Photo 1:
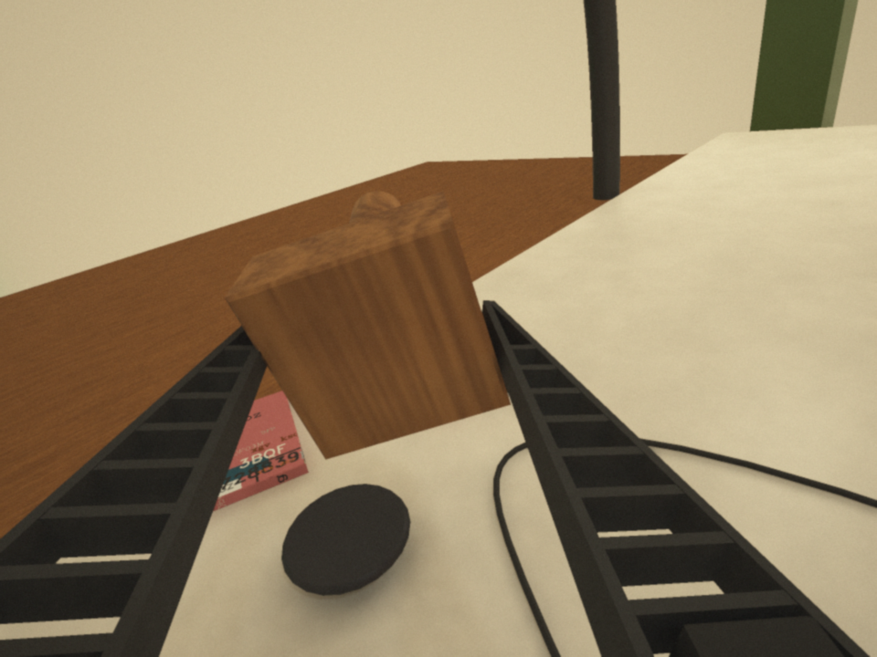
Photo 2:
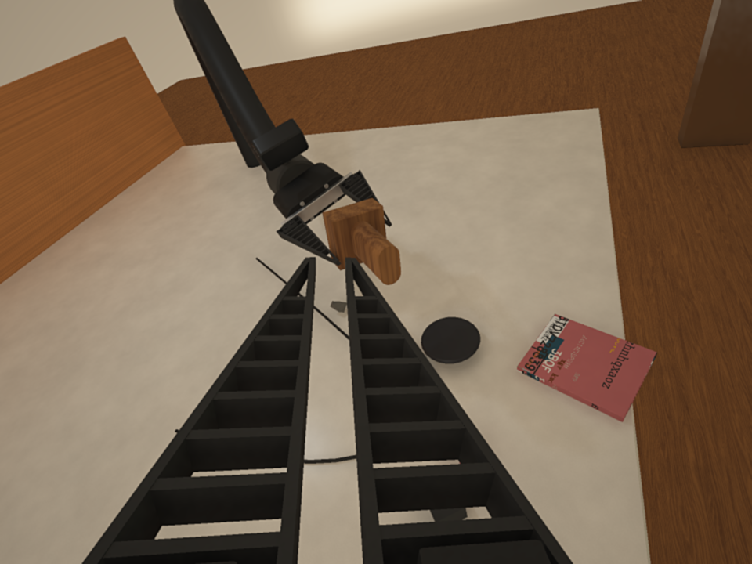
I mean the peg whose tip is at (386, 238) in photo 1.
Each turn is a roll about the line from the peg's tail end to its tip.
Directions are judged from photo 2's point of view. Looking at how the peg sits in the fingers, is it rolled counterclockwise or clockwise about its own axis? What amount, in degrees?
21° clockwise
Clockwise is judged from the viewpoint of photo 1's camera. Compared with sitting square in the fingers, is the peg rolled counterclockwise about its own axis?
Yes
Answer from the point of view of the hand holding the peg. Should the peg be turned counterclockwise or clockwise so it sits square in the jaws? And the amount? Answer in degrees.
21° clockwise
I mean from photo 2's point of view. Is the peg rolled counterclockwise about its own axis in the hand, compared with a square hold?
No
